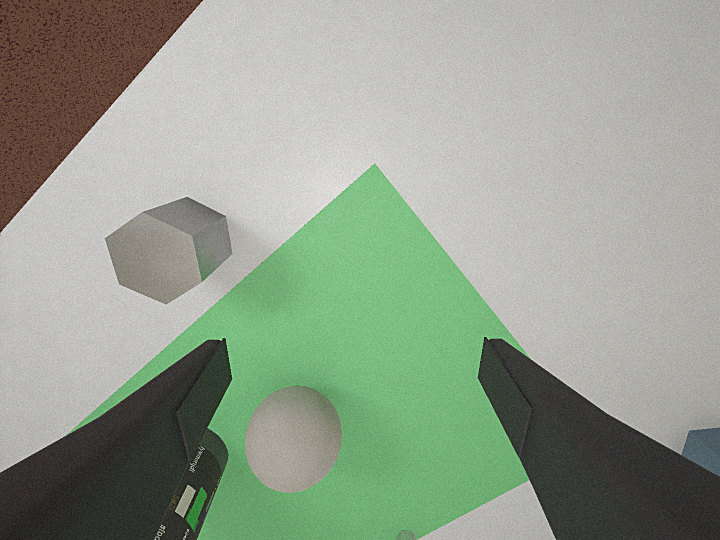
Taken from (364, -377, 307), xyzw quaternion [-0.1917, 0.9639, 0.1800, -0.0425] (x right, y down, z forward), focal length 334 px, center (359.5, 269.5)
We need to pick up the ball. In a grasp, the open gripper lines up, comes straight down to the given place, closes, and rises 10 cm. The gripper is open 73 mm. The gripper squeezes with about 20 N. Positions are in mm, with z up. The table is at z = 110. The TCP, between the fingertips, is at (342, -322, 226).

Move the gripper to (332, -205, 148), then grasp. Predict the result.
It's held firmly, and lifts cleanly.

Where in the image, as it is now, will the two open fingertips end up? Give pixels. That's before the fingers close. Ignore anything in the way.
(241, 431) and (357, 431)

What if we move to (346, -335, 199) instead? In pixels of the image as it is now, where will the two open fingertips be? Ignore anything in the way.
(253, 279) and (460, 279)

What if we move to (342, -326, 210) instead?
(249, 317) and (469, 317)

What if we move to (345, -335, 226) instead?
(230, 319) and (494, 318)
